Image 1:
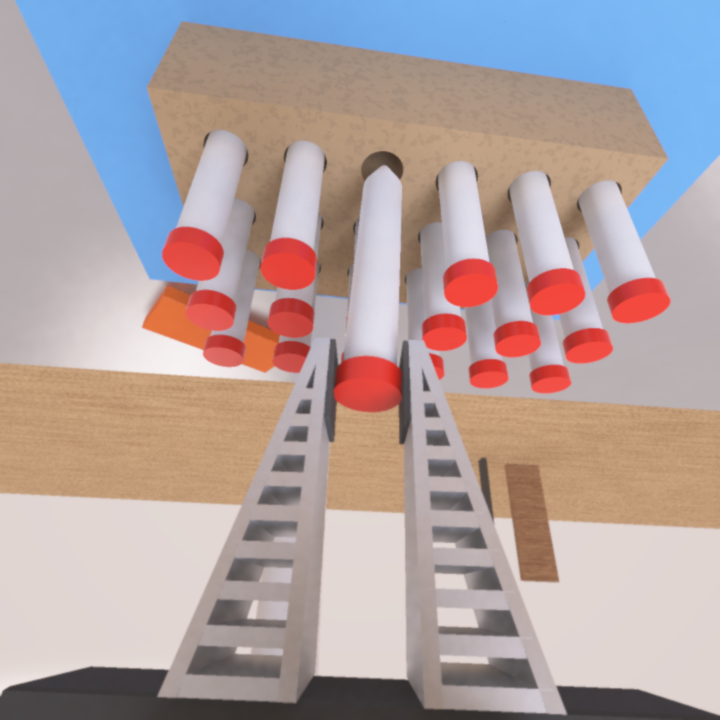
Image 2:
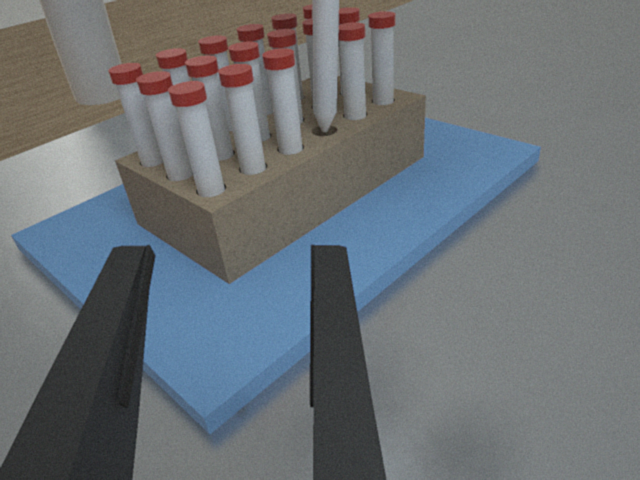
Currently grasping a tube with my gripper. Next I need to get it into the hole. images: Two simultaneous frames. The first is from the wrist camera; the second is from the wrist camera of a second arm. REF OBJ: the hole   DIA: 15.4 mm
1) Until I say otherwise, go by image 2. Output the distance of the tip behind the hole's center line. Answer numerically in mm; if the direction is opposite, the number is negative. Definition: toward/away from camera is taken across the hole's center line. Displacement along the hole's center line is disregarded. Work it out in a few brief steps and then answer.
Image 2: tip at (324, 130), hole at (324, 130)
Image 1: tip at (384, 169), hole at (382, 170)
Let g be the gap along the axis, d the offset away from image 2's camera, and s the offset to the right in image 2
s ≈ 0.1 mm
In image 2 it looks -0.1 mm out along the axis: 0.92 g + 0.4 d = -0.1
In image 1 it looks 0.7 mm across the axis (right is positive): -0.8 d - 0.6 s = 0.7
Solving: g = 0.3 mm, d = -1.0 mm
So: -1.0

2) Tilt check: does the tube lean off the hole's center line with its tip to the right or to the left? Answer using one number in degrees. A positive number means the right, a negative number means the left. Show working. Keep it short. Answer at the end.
Tip at (324, 130)
50 mm back along its center line: (325, 43)
If it were straight, that would be at (316, 43)
The difference has a component of 8.4 px to the right
At about 1.88 px/mm, that's 8.4 / 1.88 = 4.5 mm
Its tail end leans asin(4.5 / 50) = 5° that way, so its tip points to the left
So: -5

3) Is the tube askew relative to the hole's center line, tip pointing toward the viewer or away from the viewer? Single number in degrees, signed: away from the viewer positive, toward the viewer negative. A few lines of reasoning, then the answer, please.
If it were straight, the tube would be seen about 66° from end-on
It's seen about 65° from end-on
Its tail end leans 66 - 65 = 1° toward the viewer, so its tip points away from the viewer
So: 1
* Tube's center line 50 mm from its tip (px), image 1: (376, 265)
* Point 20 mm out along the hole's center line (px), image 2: (321, 97)
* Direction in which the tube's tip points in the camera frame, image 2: [0.00, 0.79, 0.61]
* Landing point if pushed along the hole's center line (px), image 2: (324, 131)
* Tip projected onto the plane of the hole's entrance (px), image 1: (384, 169)

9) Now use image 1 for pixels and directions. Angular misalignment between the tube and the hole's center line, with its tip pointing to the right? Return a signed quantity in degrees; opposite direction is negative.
2

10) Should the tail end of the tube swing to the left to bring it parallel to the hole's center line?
No

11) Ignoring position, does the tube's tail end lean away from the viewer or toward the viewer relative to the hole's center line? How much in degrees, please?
Toward, 5 deg
